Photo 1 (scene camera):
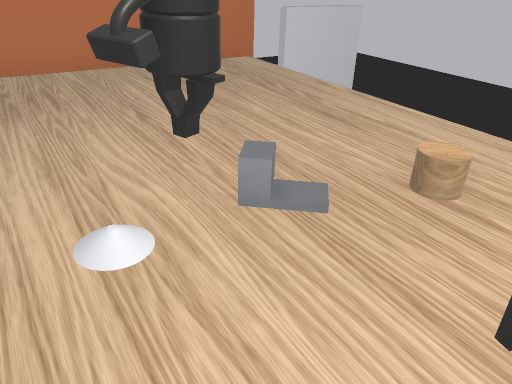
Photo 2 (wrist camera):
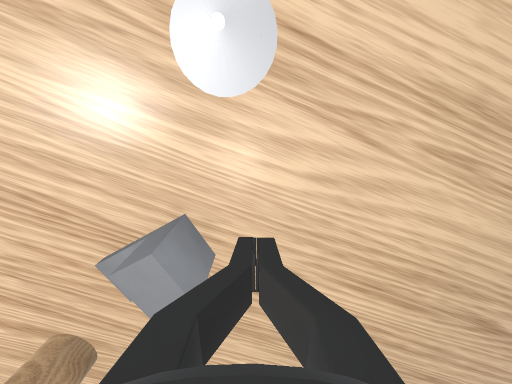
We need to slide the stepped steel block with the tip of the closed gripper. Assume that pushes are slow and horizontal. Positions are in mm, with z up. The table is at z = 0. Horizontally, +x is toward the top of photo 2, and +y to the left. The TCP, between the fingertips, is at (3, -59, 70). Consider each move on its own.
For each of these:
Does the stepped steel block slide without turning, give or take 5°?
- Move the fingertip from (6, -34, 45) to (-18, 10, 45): No.
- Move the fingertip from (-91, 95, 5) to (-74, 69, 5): Yes.
